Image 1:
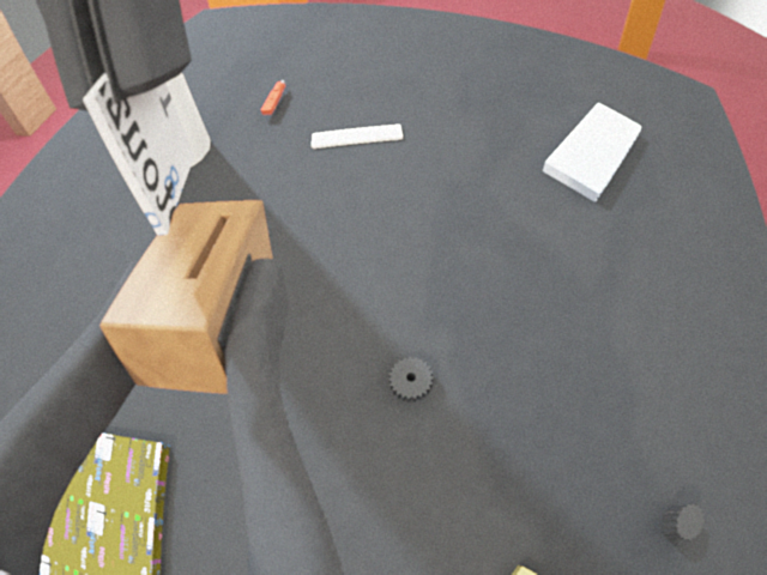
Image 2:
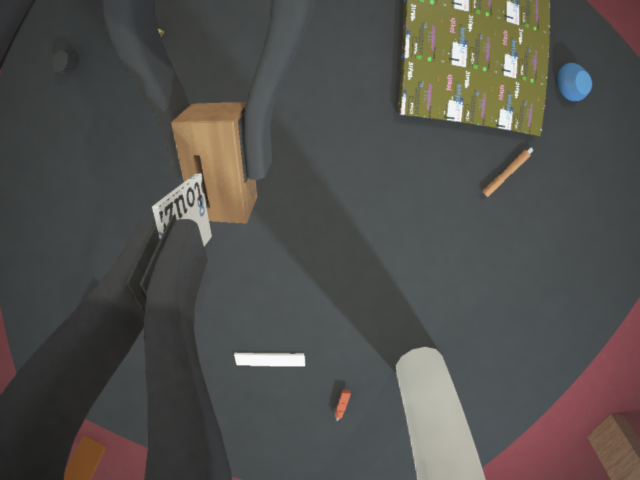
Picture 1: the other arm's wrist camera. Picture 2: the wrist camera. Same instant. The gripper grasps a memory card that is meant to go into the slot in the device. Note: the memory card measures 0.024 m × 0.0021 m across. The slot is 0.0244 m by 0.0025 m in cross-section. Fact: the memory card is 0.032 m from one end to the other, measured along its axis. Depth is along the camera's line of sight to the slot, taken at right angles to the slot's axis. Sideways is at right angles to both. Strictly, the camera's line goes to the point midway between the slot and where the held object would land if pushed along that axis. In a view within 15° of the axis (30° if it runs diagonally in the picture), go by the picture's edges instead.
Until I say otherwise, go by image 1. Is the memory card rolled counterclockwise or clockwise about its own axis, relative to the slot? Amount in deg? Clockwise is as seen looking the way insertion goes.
counterclockwise, 4 degrees
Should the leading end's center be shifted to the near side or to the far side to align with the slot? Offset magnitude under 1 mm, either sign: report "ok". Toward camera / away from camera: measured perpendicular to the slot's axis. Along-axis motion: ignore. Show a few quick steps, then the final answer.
Image 1: leading end at [177, 192], slot at [209, 242]
Image 2: leading end at [203, 205], slot at [201, 183]
Let g be the gap along the axis, d the offset away from image 1's camera, and s the offset to the right in image 1
s ≈ -4.0 mm
In image 1 it looks 12.3 mm out along the axis: 0.85 g + 0.52 d + 0.01 s = 12.3
In image 2 it looks 4.9 mm across the axis (right is positive): 0.92 d - 0.39 s = 4.9
Solving: g = 12.3 mm, d = 3.6 mm
=> near side
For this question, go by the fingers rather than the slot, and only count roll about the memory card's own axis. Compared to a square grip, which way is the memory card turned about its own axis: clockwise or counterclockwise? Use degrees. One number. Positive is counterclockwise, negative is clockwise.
3
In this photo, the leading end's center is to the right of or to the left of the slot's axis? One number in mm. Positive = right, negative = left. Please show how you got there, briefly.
Leading end at [177, 192], slot at [209, 242]
Gap along the axis ≈ 12.3 mm
Pushed straight in, it lands at [190, 239]
Its miss has a component of 17.4 px left
Scale that way ≈ 4.35 px/mm
Offset = 17.4 / 4.35 = 4.0 mm
=> -4.0
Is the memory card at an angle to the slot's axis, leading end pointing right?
yes
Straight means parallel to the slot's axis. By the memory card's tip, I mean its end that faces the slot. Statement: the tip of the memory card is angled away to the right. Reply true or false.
true
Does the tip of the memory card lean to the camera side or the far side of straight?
It leans to the far side, by 13°.
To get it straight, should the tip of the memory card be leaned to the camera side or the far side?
Lean it 13° to the camera side.
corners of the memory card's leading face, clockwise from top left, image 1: [186, 157], [194, 156], [167, 234], [158, 236]
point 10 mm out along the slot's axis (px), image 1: [199, 203]
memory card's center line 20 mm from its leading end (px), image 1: [141, 116]
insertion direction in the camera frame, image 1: [-0.02, 0.75, 0.66]
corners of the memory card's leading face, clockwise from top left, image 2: [195, 173], [201, 173], [211, 236], [206, 236]
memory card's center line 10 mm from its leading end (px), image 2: [193, 216]
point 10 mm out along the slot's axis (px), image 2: [192, 198]
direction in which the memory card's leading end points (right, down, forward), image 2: [0.05, -0.44, 0.90]
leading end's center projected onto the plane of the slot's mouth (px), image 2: [214, 187]
